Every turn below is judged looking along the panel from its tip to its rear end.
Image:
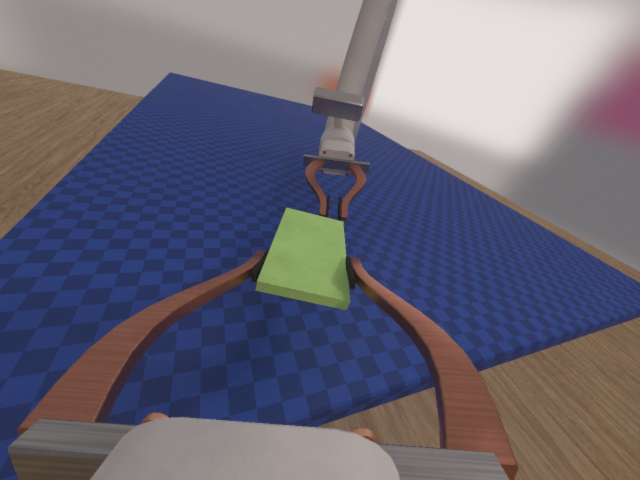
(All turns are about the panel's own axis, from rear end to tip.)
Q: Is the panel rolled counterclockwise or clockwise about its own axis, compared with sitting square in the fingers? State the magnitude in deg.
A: counterclockwise, 11°

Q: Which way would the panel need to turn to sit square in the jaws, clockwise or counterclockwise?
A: clockwise
